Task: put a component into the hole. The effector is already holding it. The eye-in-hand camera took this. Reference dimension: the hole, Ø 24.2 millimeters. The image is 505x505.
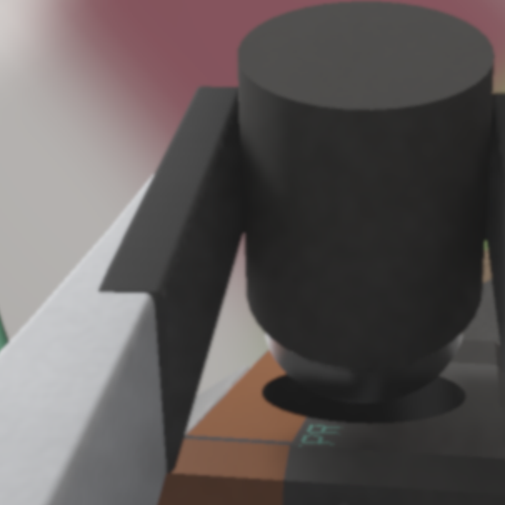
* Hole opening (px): [363, 390]
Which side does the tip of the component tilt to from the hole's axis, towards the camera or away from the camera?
Away
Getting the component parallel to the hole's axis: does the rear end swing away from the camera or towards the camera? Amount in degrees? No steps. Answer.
30 deg away
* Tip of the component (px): [364, 328]
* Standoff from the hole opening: 6.9 mm
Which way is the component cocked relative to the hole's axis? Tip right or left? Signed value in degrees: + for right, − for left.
+1
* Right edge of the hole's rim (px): [465, 393]
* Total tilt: 30 deg
